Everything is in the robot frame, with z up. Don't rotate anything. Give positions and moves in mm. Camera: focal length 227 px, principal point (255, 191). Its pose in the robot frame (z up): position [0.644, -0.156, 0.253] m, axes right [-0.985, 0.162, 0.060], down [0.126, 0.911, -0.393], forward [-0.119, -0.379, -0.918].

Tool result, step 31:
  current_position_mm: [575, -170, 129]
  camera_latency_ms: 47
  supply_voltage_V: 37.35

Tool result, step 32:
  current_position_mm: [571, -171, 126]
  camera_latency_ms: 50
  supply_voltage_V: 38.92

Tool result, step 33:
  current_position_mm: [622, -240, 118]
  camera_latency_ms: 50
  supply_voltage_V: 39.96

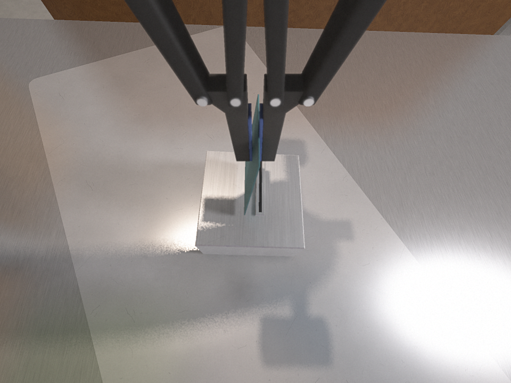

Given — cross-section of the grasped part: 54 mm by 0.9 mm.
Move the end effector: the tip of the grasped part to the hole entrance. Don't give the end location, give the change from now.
[-16, -3, -4]
